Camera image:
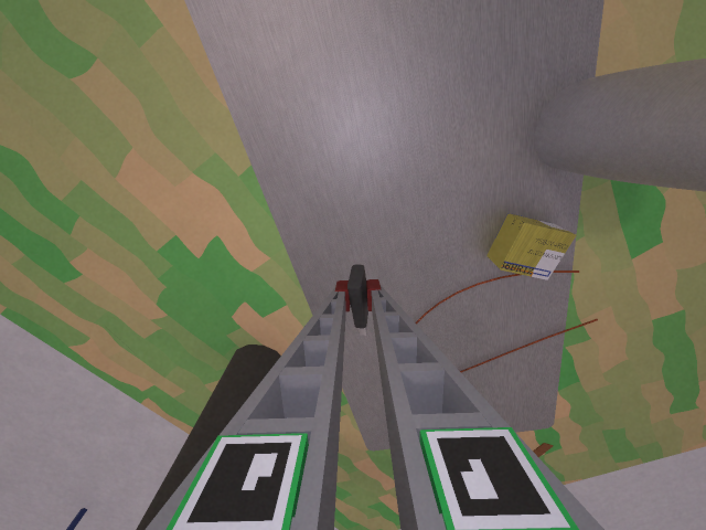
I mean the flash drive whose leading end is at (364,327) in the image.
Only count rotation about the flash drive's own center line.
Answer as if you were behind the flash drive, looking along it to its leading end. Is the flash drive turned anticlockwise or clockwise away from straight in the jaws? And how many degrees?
Clockwise, 10°

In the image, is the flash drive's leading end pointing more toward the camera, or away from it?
Away

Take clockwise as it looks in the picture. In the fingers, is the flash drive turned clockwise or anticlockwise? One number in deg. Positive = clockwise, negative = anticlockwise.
+10

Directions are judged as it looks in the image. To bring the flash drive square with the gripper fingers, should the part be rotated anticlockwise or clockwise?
Anticlockwise
